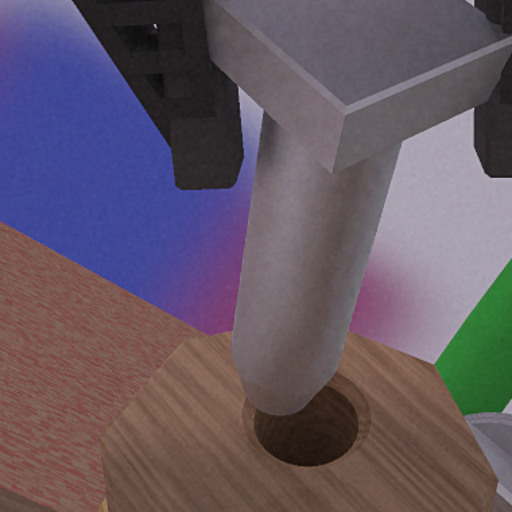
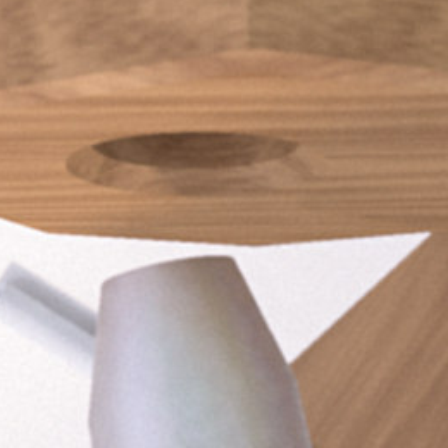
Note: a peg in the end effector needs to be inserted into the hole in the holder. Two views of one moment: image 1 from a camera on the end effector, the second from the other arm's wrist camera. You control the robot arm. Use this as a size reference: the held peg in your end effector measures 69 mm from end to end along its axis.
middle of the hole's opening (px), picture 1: [306, 414]
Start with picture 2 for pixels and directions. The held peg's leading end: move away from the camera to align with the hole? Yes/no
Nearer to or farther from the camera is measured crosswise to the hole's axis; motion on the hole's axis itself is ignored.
no
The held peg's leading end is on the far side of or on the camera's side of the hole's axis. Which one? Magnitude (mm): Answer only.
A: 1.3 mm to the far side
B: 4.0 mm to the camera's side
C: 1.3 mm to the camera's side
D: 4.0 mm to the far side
D
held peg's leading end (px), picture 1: [277, 384]
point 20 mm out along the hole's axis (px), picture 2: [199, 441]
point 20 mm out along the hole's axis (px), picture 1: [309, 324]
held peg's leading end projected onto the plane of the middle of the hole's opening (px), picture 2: [167, 178]
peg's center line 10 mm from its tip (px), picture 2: [192, 404]
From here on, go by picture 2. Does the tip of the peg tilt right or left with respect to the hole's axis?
left
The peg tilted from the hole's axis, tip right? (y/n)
no
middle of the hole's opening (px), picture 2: [195, 166]
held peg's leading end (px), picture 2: [168, 272]
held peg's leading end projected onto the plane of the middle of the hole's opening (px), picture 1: [277, 416]
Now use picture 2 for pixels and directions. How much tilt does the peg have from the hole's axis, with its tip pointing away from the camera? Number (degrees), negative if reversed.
0
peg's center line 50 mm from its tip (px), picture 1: [328, 147]
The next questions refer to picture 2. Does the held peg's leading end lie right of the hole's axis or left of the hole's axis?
left
